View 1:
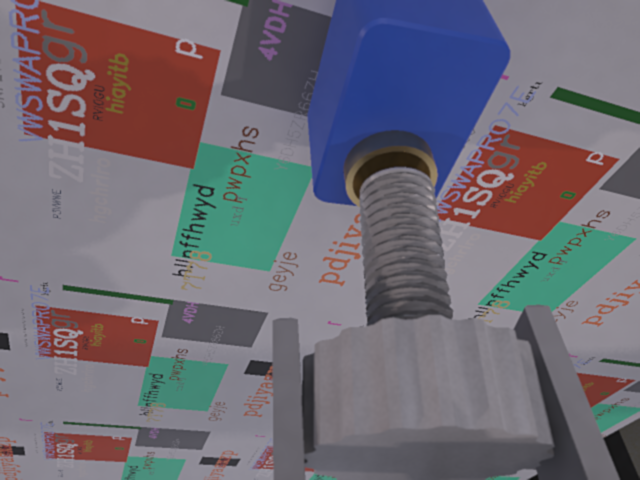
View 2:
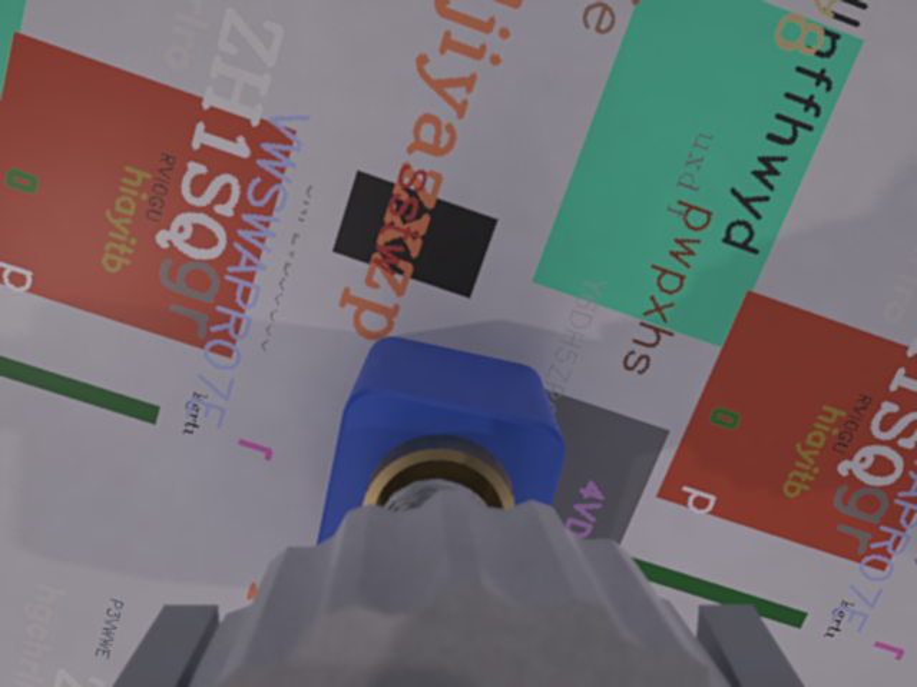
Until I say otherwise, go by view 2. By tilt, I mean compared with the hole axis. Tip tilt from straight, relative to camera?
6.6° away from the camera.
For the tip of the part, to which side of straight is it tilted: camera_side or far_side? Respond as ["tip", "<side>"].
["tip", "far_side"]
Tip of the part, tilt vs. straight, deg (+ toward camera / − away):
-6.6°
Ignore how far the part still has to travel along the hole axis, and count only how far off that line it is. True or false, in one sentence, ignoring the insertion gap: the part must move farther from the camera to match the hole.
False, it must not move farther from the camera.
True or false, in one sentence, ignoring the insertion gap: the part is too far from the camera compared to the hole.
True, it is too far from the camera.
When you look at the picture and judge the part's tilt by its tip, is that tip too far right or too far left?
The tip is too far left.
